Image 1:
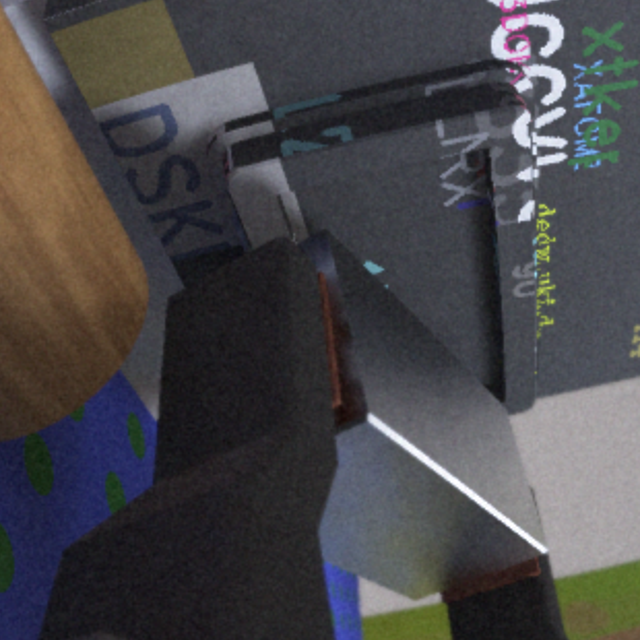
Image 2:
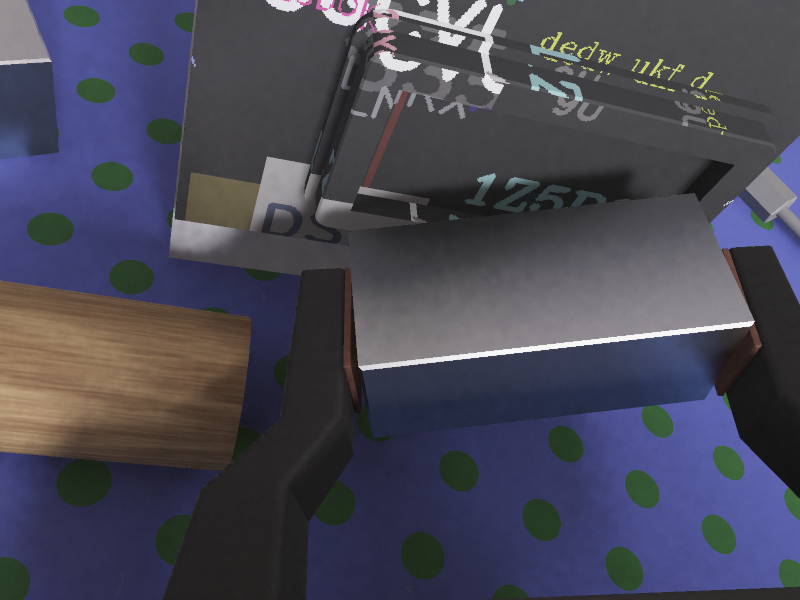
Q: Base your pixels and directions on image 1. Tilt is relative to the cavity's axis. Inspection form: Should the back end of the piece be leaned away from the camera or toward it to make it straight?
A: The back end should be leaned 1.6° toward the camera.

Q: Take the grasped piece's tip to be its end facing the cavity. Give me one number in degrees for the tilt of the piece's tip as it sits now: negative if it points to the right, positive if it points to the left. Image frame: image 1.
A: +2.1°

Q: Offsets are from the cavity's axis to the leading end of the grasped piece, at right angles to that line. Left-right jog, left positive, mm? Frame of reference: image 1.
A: -9.4 mm

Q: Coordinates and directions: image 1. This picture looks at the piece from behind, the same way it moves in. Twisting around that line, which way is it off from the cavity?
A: Counterclockwise.

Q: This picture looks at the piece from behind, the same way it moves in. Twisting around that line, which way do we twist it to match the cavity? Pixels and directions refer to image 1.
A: Clockwise.
